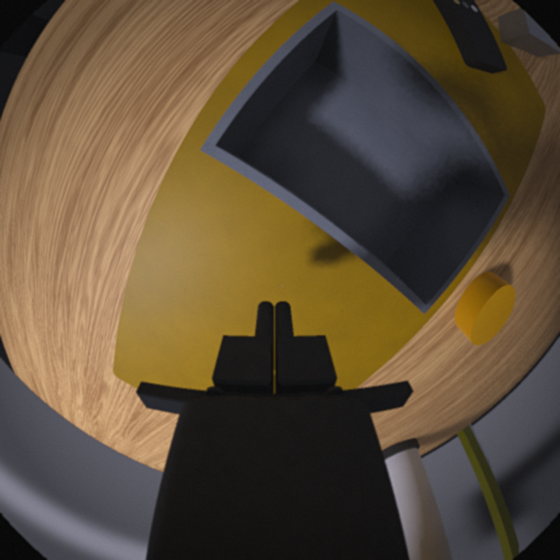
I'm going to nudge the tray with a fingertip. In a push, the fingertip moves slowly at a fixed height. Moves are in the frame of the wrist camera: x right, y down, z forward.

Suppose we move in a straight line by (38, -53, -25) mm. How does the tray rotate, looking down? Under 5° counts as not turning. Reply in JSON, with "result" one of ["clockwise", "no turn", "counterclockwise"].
{"result": "no turn"}
